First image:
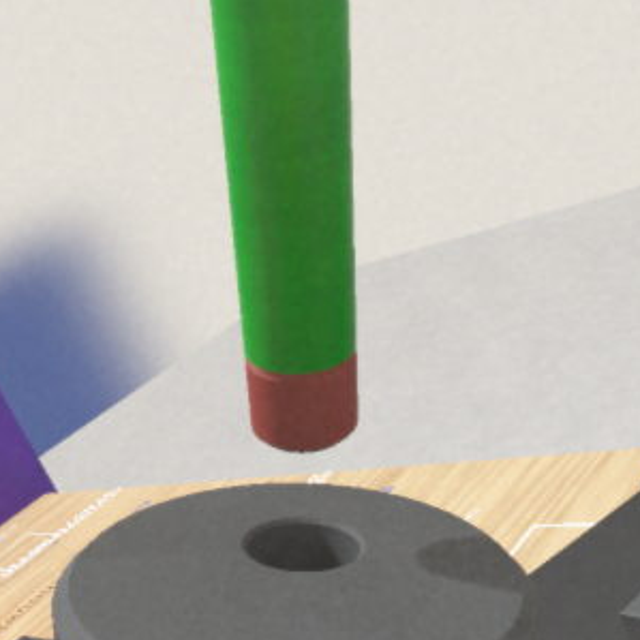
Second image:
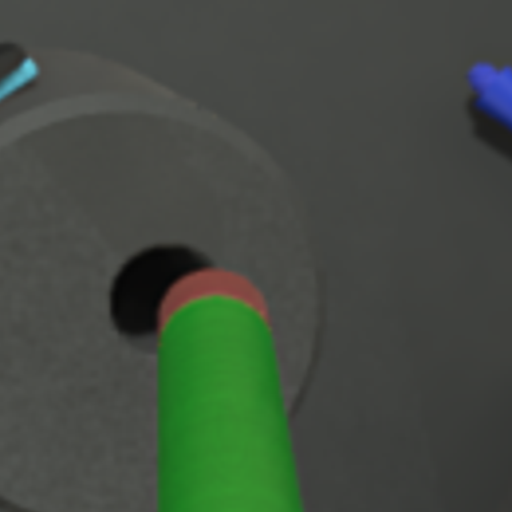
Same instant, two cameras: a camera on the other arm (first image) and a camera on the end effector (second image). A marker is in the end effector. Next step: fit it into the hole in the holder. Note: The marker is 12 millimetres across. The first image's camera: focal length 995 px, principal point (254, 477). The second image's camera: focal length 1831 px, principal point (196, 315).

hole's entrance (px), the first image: (303, 543)
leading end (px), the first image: (304, 428)
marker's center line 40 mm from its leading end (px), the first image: (282, 49)
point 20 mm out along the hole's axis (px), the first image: (305, 374)
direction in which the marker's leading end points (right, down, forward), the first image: [0.08, 0.81, 0.58]
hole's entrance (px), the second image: (166, 301)
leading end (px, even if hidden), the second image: (213, 319)
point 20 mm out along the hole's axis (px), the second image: (211, 347)
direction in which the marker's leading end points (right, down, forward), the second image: [-0.02, -0.31, 0.95]
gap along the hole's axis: 13.1 mm
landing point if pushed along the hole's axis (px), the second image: (183, 291)
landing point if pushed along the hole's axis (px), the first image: (303, 534)

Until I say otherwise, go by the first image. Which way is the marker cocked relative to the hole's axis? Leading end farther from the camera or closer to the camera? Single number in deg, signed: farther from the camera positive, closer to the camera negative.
14

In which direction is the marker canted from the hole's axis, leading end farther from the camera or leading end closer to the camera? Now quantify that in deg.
farther, 14°

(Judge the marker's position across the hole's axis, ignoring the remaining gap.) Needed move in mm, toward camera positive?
2.4 mm

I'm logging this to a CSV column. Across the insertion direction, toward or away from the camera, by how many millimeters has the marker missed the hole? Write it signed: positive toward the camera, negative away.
-2.4

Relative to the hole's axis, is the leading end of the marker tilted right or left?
right

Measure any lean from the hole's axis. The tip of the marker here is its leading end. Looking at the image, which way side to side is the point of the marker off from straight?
Right
